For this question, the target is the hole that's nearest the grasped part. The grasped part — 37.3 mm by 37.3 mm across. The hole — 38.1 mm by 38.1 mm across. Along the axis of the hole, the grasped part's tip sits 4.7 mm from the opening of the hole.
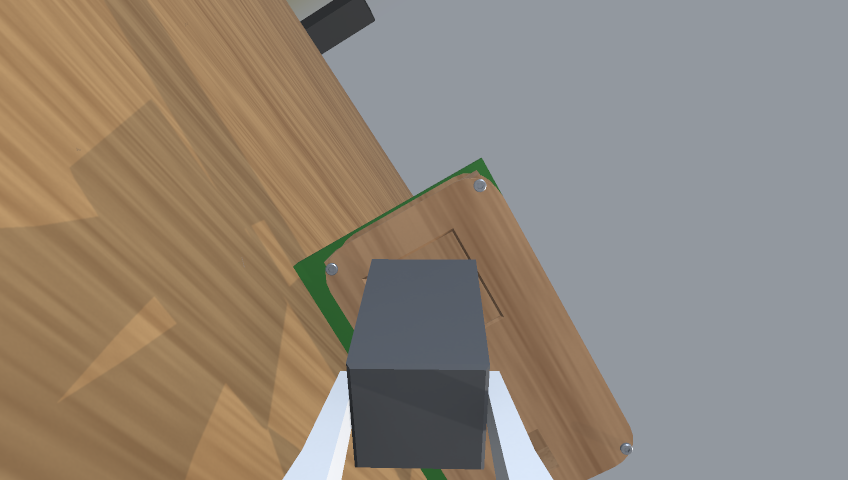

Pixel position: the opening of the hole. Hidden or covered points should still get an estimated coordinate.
(433, 298)

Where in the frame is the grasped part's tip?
(424, 302)

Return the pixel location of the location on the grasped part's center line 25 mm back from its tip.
(422, 342)

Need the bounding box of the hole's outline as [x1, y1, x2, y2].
[365, 231, 500, 361]

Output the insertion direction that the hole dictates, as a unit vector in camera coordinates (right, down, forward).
[0.05, -0.19, 0.98]

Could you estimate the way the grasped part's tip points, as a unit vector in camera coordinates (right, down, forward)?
[0.03, -0.42, 0.91]

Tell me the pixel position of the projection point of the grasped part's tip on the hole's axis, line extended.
(432, 302)

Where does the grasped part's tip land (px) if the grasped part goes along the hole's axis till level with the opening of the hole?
(424, 298)

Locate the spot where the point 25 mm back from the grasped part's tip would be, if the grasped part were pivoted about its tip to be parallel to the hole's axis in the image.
(420, 325)

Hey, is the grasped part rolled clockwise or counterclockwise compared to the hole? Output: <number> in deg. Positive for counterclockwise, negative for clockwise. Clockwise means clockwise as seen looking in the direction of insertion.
-30

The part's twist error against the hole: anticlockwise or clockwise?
The twist error is clockwise.

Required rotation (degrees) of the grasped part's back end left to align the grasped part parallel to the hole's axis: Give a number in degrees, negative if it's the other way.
+3

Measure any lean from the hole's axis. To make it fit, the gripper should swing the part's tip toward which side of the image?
Right

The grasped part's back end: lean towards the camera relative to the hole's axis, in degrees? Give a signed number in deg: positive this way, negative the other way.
-14

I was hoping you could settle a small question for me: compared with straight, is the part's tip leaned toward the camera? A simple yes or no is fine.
Yes

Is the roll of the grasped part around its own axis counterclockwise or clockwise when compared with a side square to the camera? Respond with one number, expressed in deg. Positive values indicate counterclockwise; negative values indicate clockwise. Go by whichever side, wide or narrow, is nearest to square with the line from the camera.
+3

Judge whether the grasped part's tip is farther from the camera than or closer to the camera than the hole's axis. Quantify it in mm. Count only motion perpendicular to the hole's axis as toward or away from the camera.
0.6 mm farther
